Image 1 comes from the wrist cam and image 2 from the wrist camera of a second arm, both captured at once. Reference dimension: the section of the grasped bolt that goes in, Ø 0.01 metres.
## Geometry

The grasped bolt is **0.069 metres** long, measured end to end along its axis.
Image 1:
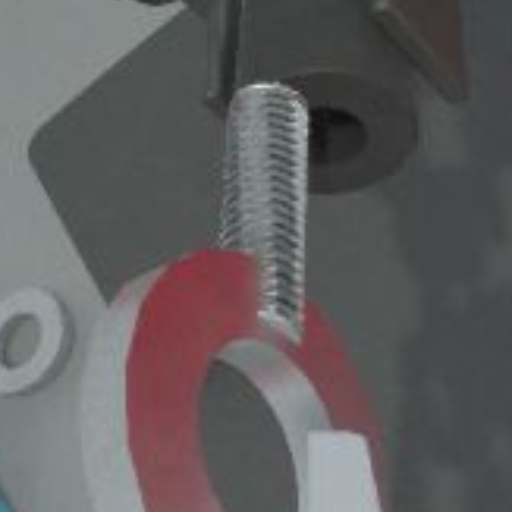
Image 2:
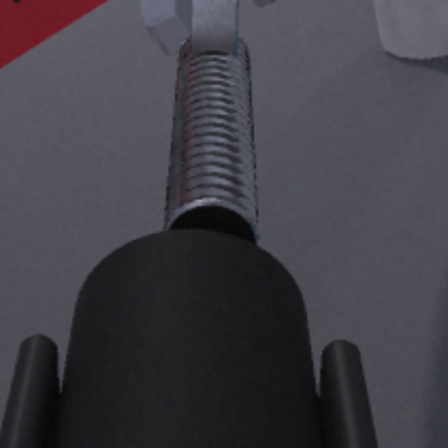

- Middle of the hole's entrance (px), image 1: (324, 136)
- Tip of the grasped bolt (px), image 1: (269, 107)
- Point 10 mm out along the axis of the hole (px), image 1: (323, 196)
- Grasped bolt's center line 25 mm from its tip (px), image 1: (260, 274)
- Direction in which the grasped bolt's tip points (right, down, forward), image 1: [-0.01, -0.91, 0.41]
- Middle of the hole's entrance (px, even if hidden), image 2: (190, 318)
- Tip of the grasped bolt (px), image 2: (210, 242)
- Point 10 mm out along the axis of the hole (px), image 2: (191, 239)
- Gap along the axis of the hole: 0.9 mm
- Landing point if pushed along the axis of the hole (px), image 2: (210, 249)
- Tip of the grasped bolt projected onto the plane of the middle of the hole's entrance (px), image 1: (269, 102)
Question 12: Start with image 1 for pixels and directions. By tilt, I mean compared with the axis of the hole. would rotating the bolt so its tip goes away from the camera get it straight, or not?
yes
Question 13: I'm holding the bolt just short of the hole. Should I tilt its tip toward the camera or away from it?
Away from the camera.
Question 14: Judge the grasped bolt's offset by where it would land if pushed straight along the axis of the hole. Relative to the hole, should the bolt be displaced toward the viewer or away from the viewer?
Away from the viewer
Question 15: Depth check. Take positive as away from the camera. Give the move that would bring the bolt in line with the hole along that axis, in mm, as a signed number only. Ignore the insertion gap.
+5.9
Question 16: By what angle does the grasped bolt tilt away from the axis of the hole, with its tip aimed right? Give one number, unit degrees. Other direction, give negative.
0
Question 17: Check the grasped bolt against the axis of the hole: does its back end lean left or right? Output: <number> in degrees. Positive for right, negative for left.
0
